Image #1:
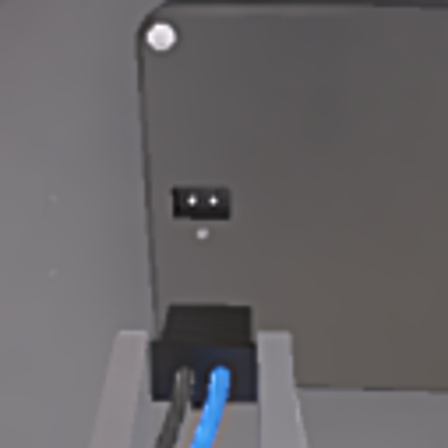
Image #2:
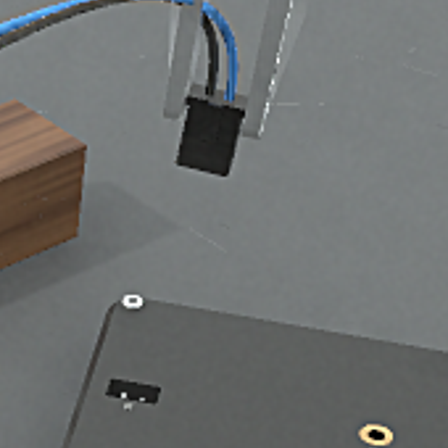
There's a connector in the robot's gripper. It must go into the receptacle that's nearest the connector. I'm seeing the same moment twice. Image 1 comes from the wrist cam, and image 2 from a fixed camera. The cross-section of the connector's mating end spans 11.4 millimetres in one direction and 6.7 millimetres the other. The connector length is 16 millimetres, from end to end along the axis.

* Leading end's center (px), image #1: x=209, y=327
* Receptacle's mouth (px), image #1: x=201, y=203
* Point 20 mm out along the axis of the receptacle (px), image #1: x=187, y=242
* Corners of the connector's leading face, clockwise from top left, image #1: x=167, y=302, x=252, y=304, x=250, y=351, x=168, y=348
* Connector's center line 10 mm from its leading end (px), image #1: x=206, y=355
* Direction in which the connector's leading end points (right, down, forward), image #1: [0.02, -0.40, 0.92]
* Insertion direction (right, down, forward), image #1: [0.09, -0.51, 0.86]
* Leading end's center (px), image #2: x=203, y=165
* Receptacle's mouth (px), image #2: x=133, y=391
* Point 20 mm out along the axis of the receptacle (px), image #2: x=142, y=317
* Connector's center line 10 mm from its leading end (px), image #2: x=213, y=122
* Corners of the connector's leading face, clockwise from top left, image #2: x=180, y=152, x=232, y=166, x=227, y=178, x=174, y=165
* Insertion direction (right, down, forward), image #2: [-0.06, 0.78, 0.62]
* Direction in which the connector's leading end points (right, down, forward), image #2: [-0.16, 0.84, 0.53]
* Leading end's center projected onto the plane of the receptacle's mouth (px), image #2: x=174, y=388
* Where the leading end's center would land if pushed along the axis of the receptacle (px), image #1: x=244, y=185

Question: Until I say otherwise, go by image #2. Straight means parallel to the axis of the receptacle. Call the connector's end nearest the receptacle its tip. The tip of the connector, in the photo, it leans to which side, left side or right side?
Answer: left

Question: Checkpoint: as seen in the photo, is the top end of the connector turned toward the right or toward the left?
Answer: right

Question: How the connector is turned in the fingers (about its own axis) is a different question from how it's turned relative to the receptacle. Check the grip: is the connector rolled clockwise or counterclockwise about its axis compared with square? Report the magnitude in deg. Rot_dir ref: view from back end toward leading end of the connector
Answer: Clockwise, 1.1°

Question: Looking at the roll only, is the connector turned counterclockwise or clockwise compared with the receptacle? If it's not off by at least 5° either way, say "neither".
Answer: neither

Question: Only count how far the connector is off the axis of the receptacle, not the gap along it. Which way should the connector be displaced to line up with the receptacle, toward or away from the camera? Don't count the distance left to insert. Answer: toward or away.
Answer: toward

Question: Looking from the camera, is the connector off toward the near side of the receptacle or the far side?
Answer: Far side

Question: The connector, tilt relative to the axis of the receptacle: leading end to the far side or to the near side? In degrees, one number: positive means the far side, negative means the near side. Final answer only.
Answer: -6.7

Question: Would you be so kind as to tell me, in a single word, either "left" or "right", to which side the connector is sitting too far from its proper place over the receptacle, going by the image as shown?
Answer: right
